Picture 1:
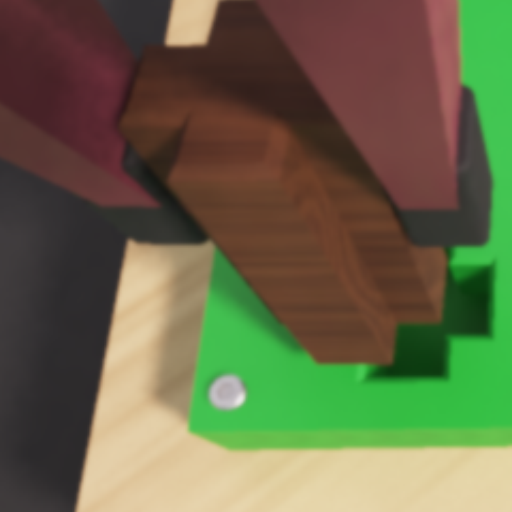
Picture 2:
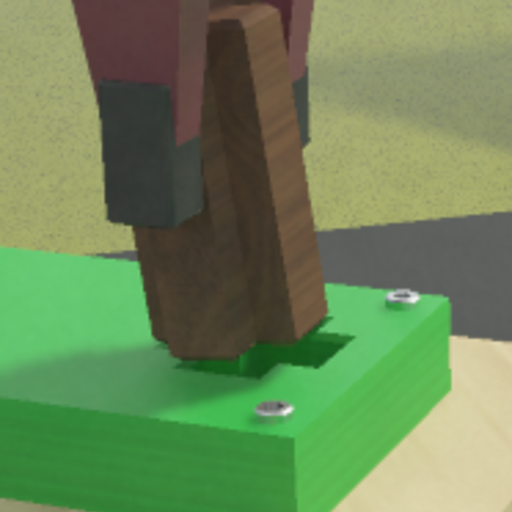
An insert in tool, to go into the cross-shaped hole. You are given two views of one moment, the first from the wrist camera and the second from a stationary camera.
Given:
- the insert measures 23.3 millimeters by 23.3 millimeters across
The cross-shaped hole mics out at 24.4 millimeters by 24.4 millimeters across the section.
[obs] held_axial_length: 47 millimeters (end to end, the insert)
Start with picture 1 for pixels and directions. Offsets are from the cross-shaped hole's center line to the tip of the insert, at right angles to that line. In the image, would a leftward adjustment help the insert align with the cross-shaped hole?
No

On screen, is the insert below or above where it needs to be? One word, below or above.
below

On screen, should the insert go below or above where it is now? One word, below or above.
above

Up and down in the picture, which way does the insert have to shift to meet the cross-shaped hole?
Up

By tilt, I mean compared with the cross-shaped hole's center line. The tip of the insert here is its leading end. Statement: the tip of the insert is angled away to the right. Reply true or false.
true

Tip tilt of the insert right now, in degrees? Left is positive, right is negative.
-2°

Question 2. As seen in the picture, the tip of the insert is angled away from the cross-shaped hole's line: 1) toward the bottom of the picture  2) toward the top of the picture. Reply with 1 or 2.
1
